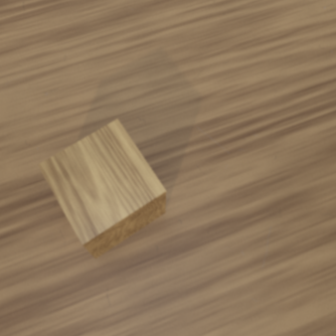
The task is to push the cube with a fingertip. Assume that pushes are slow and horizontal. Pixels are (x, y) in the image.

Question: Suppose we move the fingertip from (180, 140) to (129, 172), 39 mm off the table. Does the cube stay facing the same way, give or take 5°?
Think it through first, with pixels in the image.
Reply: In the image, it goes mostly left.
The center of mass is at (106, 190).
The push's line passes through the center of mass.
Pushing left, through the center of mass, slides it with almost no turn.
Answer: Yes.
